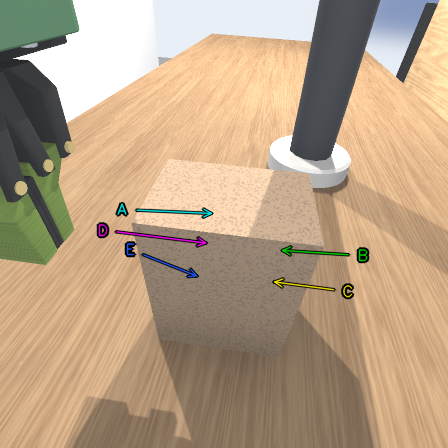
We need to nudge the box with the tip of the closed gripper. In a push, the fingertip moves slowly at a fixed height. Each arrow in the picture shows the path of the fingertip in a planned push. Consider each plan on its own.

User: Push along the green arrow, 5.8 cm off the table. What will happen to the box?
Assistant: It slides along with almost no turn.

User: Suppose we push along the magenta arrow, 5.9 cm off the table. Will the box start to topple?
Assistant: No.

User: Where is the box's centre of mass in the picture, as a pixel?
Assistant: (227, 264)
